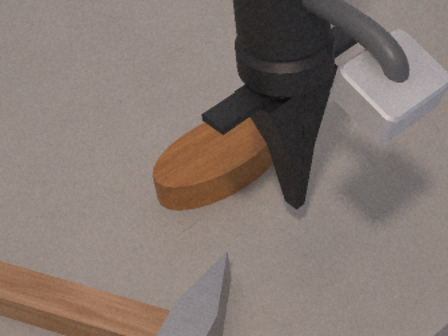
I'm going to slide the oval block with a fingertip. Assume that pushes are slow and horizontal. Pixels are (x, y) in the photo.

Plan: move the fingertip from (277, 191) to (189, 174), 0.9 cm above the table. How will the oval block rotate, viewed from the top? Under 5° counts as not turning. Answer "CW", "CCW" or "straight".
CW
